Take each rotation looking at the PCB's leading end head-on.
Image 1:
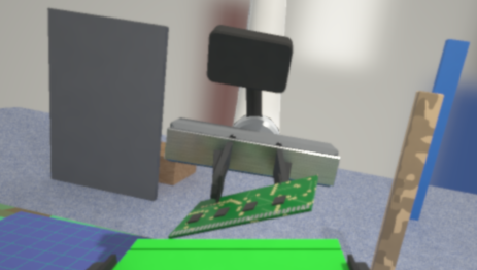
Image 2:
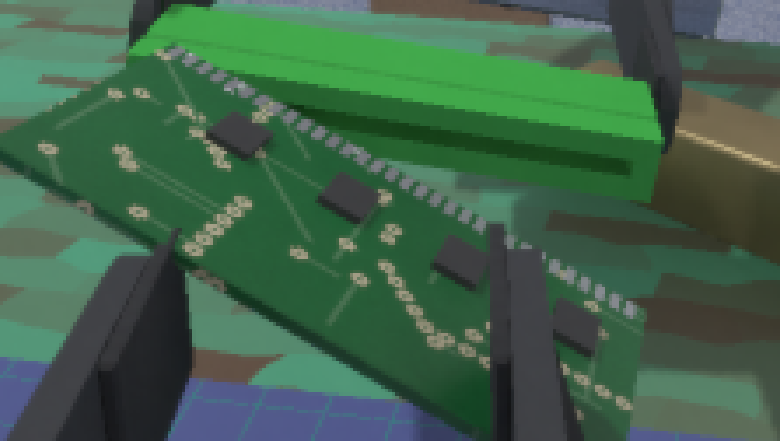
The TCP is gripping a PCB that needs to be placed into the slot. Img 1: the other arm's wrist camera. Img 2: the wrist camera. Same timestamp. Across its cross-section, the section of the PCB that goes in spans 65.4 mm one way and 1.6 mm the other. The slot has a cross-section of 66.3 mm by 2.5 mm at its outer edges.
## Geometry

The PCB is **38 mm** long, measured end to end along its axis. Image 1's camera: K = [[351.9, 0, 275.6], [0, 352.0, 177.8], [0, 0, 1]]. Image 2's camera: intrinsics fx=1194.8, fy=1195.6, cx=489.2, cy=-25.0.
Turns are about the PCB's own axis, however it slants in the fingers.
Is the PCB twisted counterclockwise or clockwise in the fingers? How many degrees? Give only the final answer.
Counterclockwise, 28 degrees
